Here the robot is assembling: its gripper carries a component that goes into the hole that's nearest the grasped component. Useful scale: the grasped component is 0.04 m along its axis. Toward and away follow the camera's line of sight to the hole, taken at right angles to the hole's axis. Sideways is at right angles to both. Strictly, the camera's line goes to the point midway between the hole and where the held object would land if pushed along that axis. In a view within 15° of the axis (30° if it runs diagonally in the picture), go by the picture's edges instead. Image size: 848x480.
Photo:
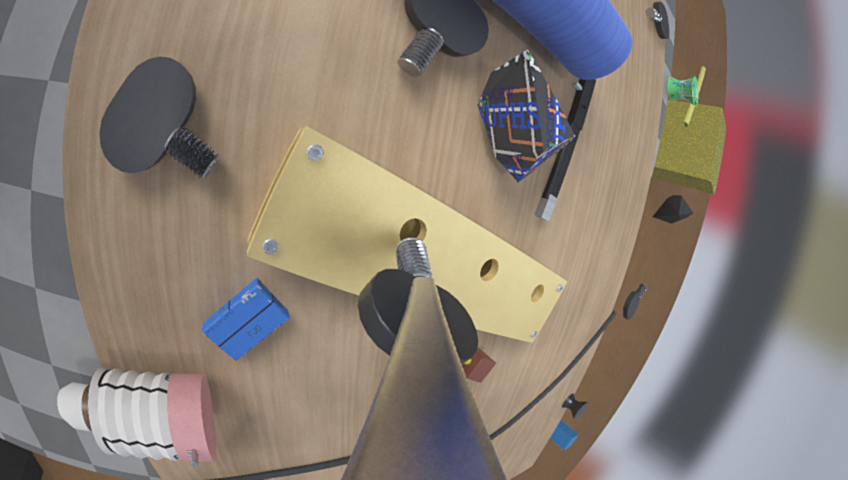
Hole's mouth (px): [413, 233]
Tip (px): [410, 248]
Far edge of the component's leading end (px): [420, 255]
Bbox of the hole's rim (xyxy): [399, 218, 426, 247]
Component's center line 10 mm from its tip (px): [414, 271]
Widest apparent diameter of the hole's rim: 31 px
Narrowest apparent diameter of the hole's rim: 26 px
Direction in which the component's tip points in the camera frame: [-0.14, -0.64, 0.75]
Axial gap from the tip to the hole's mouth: 5.4 mm
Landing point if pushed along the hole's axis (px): [403, 243]
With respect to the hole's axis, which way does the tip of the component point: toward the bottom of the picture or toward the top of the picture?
Up
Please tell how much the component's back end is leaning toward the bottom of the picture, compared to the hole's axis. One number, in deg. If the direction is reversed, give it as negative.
28
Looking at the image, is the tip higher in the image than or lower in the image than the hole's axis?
Lower
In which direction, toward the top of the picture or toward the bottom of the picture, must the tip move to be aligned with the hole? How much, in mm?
4.8 mm up
